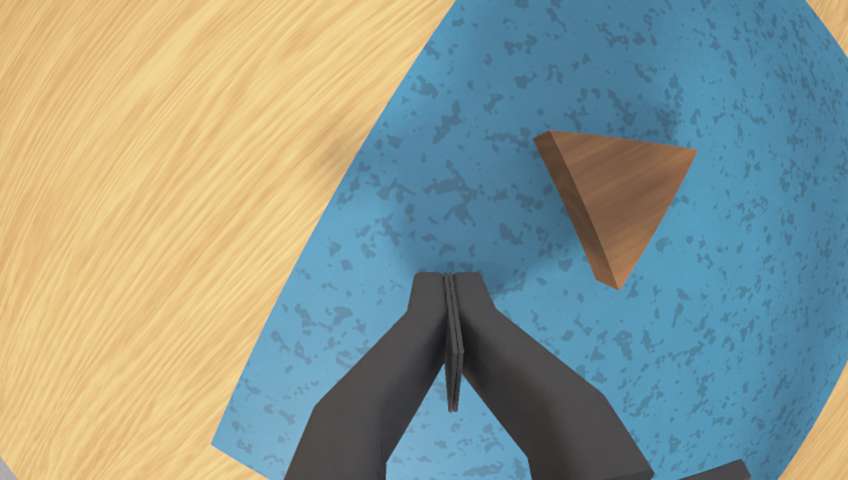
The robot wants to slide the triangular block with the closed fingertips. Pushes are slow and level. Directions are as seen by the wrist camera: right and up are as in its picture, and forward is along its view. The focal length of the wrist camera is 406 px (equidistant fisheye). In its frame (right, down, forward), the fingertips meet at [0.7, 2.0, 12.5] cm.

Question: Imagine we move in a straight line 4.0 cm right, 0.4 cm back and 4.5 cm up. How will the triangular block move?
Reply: It slides, and turns clockwise by about 20° (seen from above).
